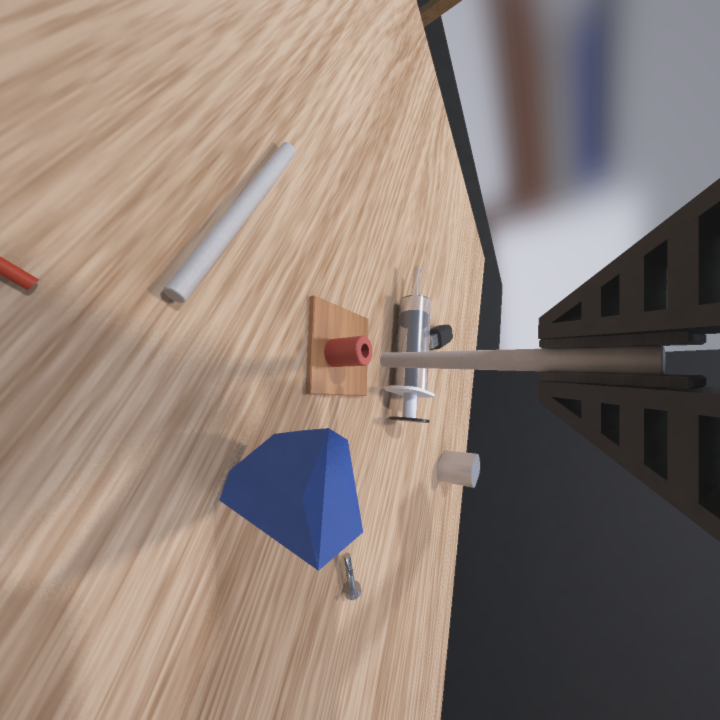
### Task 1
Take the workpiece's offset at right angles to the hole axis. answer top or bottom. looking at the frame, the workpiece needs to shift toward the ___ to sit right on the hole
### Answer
top
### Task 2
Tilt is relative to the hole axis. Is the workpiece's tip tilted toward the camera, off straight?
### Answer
No.
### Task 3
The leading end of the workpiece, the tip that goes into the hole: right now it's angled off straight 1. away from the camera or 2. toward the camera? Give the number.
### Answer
1
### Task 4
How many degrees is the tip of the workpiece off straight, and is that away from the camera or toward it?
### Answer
16°, away from the camera
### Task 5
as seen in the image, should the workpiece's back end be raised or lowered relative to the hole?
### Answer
it should be raised.
